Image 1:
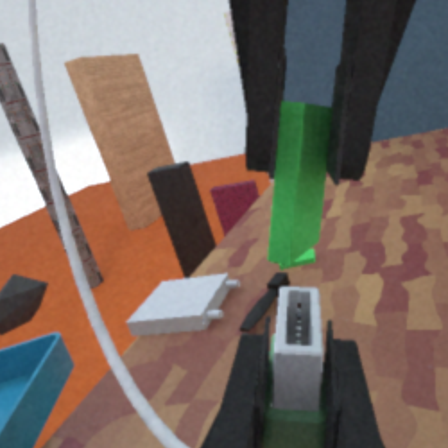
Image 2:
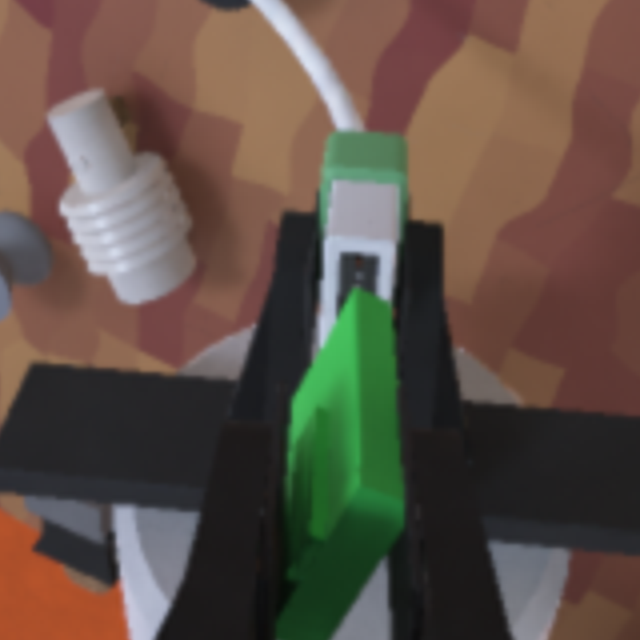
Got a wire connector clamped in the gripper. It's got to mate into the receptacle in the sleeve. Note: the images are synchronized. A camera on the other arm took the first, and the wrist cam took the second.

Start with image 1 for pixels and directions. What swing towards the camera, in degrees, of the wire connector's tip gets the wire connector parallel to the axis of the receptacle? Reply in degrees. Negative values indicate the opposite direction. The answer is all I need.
-7.3
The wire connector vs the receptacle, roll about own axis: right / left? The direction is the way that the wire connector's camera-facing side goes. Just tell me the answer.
left
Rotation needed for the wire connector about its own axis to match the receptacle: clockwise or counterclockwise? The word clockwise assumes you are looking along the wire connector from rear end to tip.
counterclockwise
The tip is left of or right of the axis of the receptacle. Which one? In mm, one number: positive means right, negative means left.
-1.5
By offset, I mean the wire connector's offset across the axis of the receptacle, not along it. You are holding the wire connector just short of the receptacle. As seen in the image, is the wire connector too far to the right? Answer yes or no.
No
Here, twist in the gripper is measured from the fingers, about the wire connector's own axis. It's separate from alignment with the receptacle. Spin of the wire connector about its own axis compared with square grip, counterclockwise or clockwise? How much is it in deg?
clockwise, 22.6°
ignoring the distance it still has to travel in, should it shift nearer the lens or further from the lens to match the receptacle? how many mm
nearer the lens, 4.1 mm
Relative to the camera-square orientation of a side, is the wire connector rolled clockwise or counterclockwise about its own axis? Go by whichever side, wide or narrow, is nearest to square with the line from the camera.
clockwise
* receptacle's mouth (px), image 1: (299, 315)
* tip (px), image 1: (295, 251)
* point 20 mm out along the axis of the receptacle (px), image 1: (304, 221)
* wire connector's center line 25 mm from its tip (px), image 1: (307, 125)
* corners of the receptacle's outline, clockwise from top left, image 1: (288, 290), (311, 291), (312, 346), (284, 344)
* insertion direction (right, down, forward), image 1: [-0.04, 0.96, 0.29]
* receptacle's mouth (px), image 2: (356, 308)
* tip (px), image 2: (340, 351)
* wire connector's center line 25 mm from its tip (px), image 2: (339, 536)
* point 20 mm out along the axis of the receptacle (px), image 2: (347, 437)
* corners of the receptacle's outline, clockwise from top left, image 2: (339, 251), (380, 254), (371, 361), (333, 358)
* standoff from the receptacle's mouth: 11.8 mm
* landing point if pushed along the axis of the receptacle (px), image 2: (346, 282)
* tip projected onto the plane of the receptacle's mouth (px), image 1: (292, 302)
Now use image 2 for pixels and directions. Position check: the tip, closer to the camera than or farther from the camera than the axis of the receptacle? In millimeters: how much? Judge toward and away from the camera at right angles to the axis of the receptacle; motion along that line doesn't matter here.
closer, 4.1 mm
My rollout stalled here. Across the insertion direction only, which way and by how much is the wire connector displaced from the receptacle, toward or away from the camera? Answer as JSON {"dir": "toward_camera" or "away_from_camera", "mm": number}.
{"dir": "toward_camera", "mm": 4.1}
